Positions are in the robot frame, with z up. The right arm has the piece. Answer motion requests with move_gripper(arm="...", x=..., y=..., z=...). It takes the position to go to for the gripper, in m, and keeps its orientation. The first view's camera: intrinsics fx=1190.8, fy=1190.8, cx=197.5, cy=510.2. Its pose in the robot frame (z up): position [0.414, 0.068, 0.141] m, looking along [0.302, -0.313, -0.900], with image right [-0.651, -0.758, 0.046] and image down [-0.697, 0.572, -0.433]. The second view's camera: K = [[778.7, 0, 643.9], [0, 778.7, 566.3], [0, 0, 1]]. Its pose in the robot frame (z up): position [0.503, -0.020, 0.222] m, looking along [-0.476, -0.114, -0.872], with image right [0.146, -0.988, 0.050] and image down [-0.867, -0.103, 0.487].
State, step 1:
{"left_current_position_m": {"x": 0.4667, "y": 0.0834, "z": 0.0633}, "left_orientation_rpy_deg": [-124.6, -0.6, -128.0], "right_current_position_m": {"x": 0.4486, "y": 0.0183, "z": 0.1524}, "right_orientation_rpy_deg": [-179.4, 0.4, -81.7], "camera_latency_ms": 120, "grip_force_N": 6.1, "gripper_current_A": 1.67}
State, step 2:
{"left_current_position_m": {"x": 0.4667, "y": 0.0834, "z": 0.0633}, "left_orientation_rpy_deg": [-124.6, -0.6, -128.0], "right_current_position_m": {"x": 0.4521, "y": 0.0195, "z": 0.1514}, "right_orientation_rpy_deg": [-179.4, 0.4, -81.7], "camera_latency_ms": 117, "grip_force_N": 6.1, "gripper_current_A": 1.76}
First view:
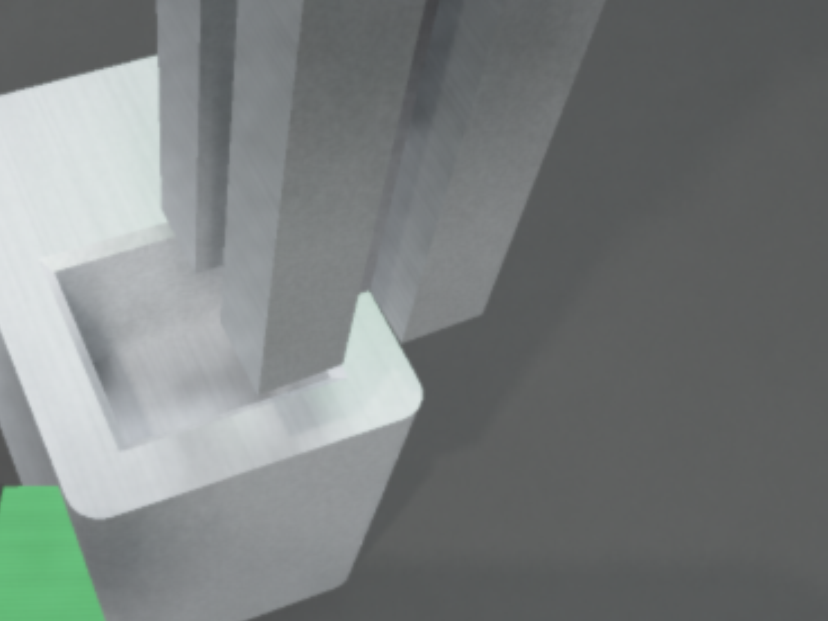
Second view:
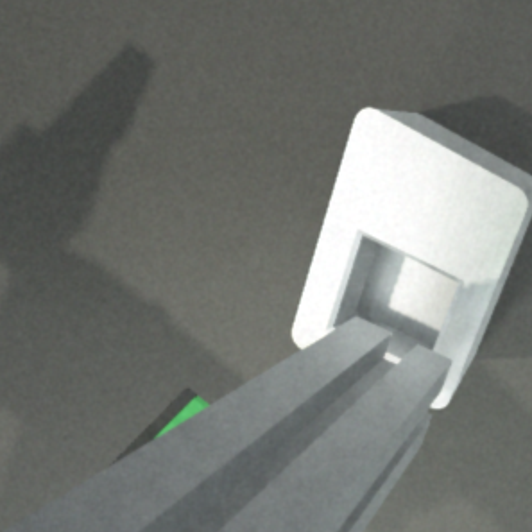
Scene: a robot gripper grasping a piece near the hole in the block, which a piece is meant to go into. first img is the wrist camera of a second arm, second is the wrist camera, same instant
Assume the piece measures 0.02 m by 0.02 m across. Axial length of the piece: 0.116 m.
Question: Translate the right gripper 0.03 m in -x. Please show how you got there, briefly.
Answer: Now at {"x": 0.4521, "y": 0.0195, "z": 0.1514}
Move by {"x": -0.0300, "y": 0.0000, "z": 0.0000}
x: 0.4521 - 0.0300 = 0.4221
y: 0.0195 + 0.0000 = 0.0195
z: 0.1514 + 0.0000 = 0.1514
Answer: move_gripper(arm="right", x=0.4221, y=0.0195, z=0.1514)

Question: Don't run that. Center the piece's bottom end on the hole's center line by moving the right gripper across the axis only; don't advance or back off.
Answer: move_gripper(arm="right", x=0.4636, y=0.0227, z=0.1514)
